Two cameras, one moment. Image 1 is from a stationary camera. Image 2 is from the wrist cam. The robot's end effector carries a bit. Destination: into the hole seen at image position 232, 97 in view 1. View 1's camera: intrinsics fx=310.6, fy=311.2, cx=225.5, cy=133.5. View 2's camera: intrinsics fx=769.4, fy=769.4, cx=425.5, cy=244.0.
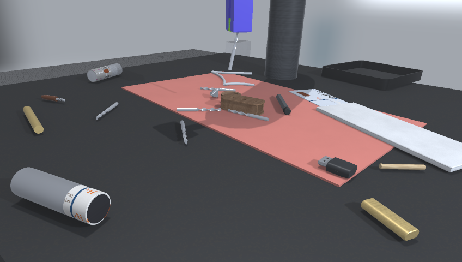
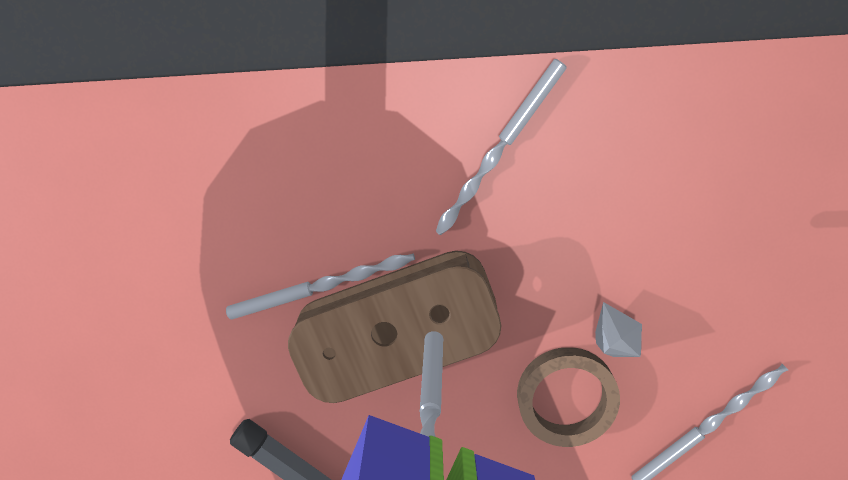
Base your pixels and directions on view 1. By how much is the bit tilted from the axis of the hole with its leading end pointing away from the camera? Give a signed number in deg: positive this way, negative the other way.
-6
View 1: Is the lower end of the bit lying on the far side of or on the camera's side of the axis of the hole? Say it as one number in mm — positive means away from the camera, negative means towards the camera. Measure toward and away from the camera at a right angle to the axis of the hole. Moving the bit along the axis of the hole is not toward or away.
-6.9
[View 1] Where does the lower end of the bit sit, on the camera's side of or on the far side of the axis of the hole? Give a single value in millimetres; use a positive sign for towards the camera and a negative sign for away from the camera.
+6.9
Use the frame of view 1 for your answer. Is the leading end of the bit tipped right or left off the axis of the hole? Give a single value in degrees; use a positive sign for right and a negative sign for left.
-10
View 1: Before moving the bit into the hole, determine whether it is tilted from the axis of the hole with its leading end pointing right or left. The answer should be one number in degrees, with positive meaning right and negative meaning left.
-10
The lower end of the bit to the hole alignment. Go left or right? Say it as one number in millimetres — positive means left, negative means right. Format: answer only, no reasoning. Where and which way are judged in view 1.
-5.2
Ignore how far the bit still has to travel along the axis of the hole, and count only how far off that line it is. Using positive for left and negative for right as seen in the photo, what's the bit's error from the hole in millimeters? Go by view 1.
+5.2 mm
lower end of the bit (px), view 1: (229, 70)
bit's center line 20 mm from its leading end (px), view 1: (233, 54)
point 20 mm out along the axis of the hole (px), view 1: (233, 82)
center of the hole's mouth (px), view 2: (440, 314)
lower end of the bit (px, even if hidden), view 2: (434, 338)
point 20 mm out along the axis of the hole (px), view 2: (440, 342)
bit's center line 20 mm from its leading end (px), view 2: (431, 392)
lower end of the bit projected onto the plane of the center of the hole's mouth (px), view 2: (433, 285)
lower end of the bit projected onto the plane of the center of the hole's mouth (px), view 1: (228, 98)
